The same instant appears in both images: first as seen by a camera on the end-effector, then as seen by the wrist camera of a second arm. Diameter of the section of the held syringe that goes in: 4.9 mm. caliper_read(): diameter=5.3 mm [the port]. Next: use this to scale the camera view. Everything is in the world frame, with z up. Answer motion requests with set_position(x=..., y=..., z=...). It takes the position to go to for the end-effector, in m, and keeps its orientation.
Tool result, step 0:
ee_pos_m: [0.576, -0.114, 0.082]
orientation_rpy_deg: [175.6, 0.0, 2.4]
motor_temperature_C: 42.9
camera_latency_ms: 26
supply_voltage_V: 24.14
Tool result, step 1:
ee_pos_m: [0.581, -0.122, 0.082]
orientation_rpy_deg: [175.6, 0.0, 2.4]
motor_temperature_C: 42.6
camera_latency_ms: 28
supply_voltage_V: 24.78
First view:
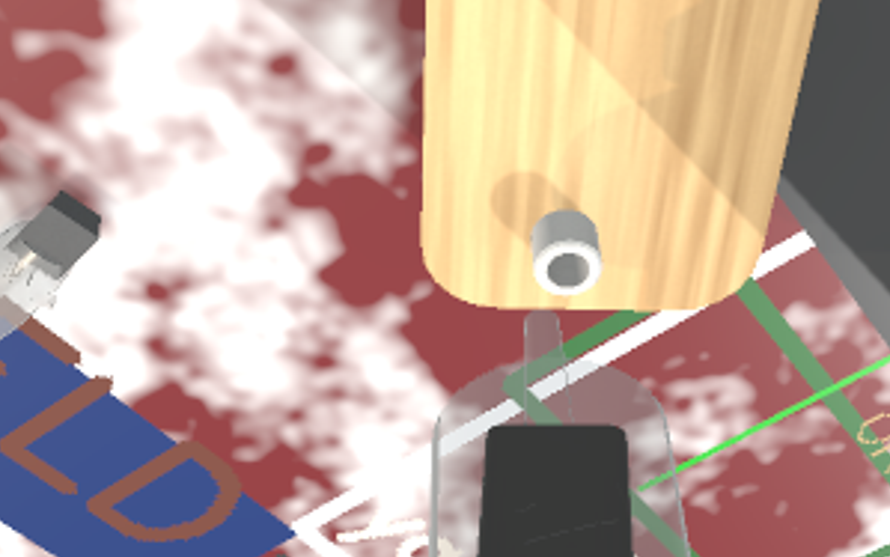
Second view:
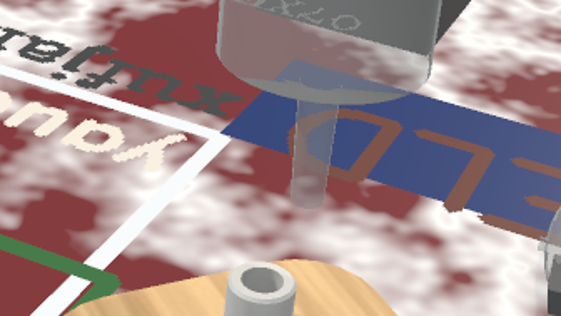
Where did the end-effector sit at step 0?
[0.576, -0.114, 0.082]
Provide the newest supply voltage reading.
24.78 V
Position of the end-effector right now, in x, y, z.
[0.581, -0.122, 0.082]
